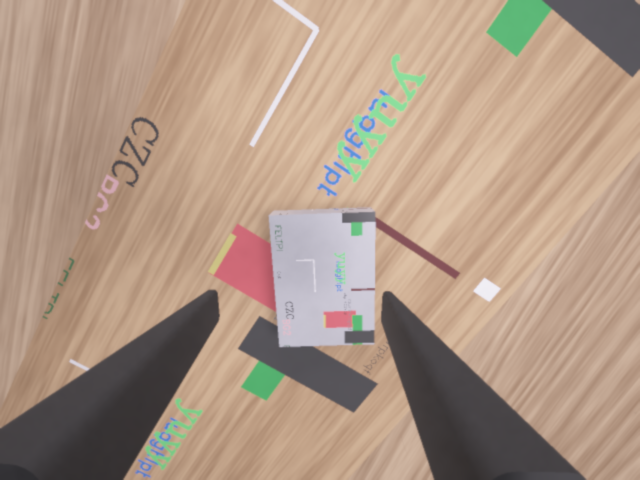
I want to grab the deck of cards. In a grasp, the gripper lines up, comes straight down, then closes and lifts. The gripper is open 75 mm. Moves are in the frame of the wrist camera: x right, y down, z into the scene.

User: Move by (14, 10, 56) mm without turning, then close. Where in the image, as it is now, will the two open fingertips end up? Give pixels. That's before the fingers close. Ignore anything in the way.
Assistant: (270, 301) and (385, 302)

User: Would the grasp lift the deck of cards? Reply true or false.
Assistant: false

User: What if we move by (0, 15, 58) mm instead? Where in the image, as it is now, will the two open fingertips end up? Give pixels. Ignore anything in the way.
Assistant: (248, 307) and (363, 309)

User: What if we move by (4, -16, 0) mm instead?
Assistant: (227, 270) and (390, 272)
